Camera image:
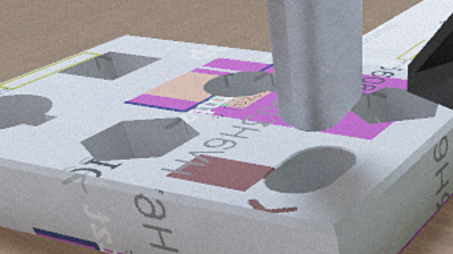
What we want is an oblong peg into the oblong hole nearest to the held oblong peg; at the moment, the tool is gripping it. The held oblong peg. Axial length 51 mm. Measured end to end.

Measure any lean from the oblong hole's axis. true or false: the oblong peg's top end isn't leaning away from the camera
true
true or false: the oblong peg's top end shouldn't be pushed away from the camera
false
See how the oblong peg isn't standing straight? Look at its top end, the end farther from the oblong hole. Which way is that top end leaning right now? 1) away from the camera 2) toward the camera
2
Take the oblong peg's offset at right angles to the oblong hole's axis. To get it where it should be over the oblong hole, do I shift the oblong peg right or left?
left
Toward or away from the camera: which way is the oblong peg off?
Away from the camera
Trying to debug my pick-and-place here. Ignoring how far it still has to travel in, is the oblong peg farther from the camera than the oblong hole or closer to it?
Farther
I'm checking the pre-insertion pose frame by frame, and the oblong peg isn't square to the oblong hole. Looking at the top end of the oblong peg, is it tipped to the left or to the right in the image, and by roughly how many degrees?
To the right, about 5°
